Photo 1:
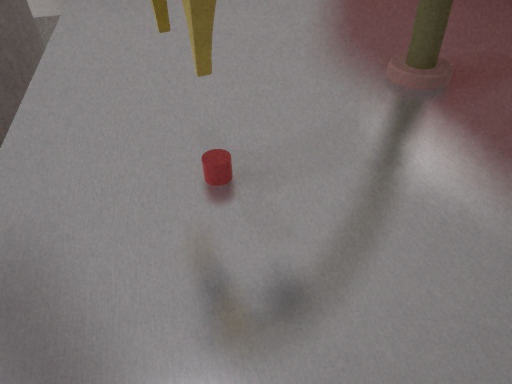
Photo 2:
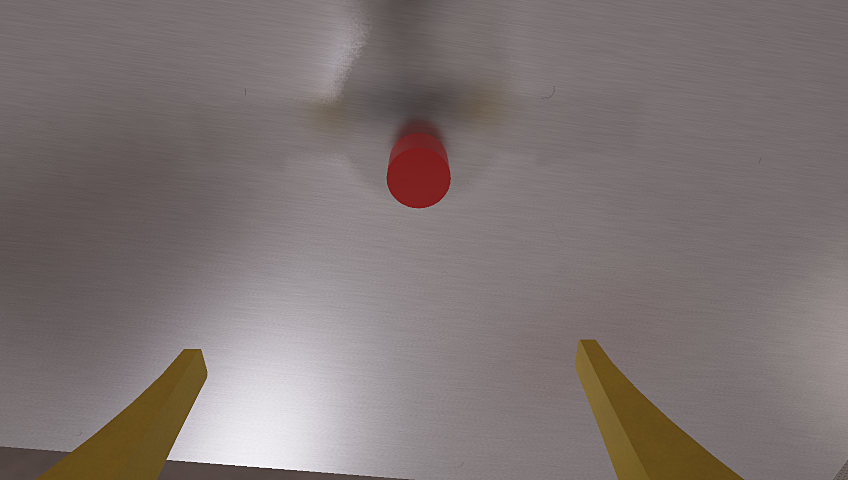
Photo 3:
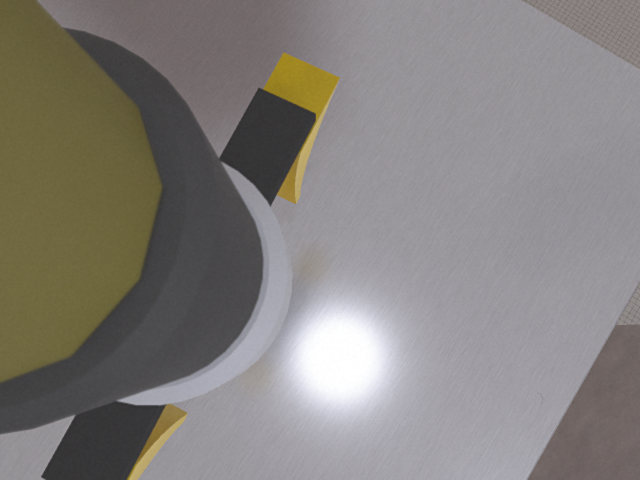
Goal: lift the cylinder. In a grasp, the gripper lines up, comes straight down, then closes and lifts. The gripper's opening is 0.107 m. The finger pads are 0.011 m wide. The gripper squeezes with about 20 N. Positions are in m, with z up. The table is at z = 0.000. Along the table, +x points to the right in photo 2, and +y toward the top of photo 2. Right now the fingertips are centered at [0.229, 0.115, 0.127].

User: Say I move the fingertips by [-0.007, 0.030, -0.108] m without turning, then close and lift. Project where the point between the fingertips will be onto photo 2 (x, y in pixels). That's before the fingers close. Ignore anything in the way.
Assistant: [383, 146]

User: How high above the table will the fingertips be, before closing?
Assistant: 0.019 m

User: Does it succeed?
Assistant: No.

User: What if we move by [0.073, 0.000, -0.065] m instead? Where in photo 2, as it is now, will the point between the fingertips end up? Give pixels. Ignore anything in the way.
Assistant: [580, 248]

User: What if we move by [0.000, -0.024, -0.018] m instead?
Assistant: [395, 375]

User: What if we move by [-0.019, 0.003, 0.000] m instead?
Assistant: [322, 349]

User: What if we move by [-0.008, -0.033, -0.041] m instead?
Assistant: [378, 354]

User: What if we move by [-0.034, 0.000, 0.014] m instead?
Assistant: [259, 392]

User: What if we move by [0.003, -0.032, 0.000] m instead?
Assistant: [401, 436]

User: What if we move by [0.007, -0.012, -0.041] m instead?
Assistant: [415, 307]

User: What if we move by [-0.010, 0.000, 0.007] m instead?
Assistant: [352, 374]
